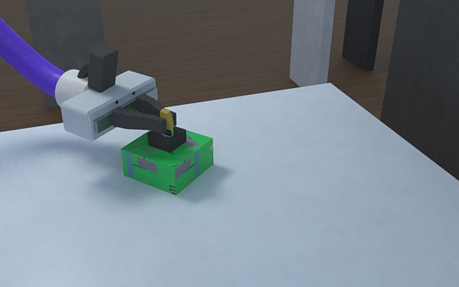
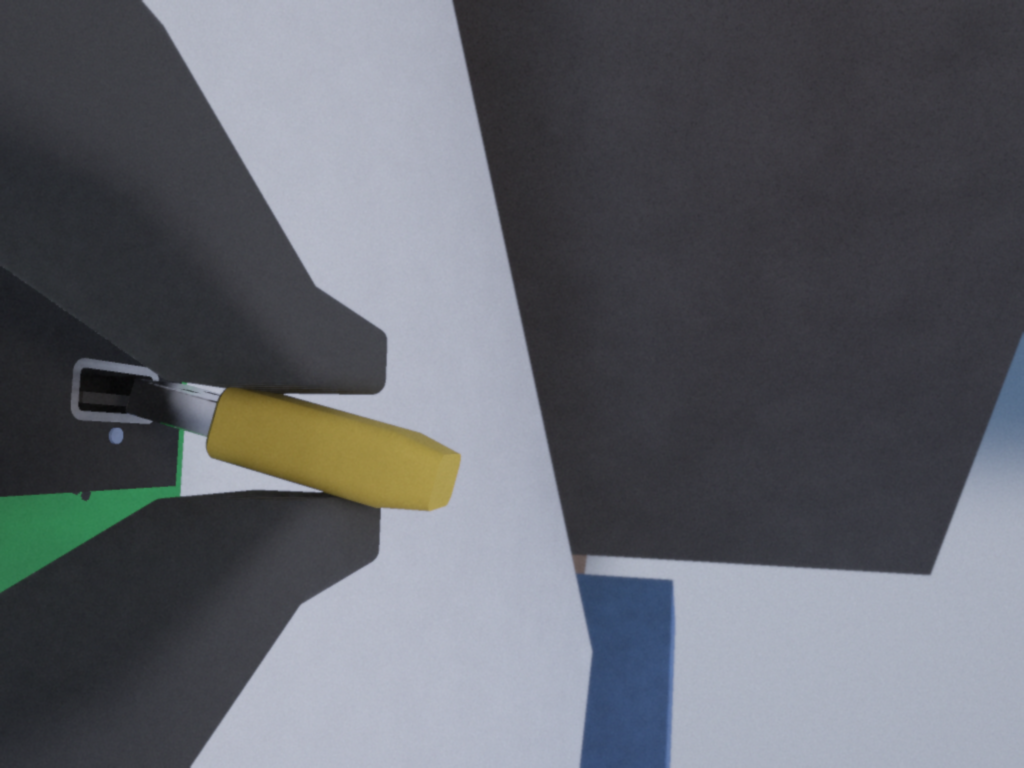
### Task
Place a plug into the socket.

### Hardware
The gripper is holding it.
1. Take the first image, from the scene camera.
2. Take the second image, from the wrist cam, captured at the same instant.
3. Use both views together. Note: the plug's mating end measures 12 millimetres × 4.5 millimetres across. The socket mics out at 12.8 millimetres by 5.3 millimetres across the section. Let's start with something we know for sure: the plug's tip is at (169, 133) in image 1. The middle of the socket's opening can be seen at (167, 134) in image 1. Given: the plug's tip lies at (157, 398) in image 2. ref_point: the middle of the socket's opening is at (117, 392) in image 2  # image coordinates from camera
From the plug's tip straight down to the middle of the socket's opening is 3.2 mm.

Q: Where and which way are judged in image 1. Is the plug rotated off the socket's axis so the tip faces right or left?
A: Right

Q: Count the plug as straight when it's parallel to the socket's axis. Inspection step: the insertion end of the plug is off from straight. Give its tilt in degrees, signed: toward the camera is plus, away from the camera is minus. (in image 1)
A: -14°

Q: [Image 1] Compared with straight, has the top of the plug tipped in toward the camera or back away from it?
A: It has tipped 14 degrees in toward the camera.

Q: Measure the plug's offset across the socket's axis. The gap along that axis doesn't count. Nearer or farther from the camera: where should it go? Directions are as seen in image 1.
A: farther

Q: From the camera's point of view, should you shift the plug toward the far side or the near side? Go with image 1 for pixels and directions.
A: The far side
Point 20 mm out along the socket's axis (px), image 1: (166, 121)
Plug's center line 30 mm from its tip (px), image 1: (166, 116)
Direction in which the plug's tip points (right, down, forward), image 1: [0.05, 0.71, 0.70]
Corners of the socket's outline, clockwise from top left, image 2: (80, 366), (153, 376), (150, 415), (77, 410)
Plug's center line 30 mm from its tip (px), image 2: (371, 459)
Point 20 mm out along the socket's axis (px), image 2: (259, 394)
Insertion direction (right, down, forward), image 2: [-0.97, -0.01, 0.24]
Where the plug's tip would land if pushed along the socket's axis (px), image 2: (136, 397)
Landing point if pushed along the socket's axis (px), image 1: (169, 135)

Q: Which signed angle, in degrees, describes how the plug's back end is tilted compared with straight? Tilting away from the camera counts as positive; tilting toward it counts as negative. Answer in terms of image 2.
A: +4°
